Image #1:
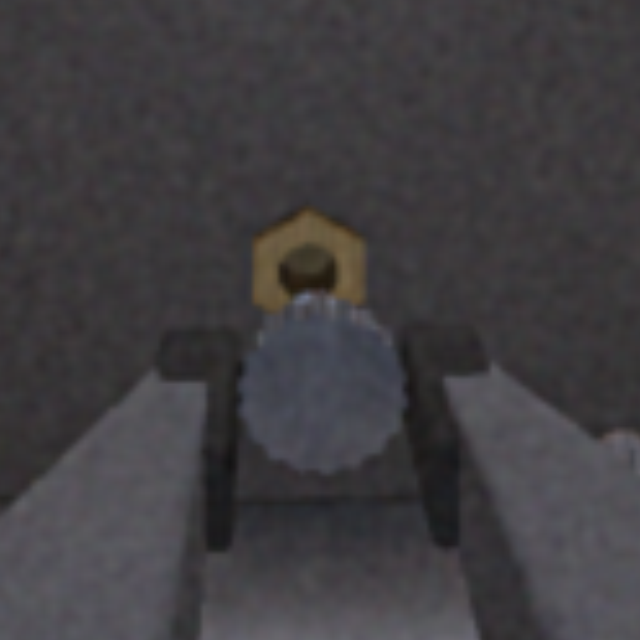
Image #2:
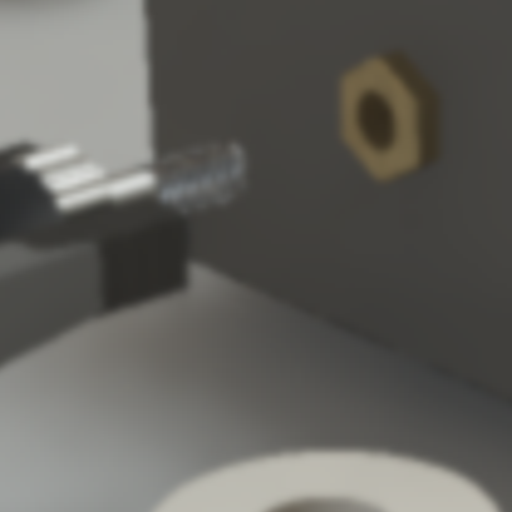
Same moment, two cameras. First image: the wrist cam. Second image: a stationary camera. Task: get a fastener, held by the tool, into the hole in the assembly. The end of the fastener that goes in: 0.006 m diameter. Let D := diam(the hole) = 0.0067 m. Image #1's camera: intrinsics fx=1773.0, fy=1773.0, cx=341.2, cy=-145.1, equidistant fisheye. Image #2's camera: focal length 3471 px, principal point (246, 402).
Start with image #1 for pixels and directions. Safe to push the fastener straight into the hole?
Yes. It's lined up and straight, so push it straight in.
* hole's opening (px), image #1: (308, 273)
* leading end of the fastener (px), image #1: (315, 319)
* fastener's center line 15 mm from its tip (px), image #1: (319, 362)
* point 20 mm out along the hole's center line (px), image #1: (313, 320)
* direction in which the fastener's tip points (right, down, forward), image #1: [-0.04, 0.00, 1.00]
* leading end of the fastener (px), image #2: (231, 168)
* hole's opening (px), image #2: (376, 121)
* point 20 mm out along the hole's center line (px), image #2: (226, 168)
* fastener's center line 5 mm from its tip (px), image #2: (191, 180)
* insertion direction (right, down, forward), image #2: [0.78, -0.28, 0.55]
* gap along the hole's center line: 20 mm
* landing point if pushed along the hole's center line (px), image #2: (378, 122)
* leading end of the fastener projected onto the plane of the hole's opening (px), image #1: (310, 273)
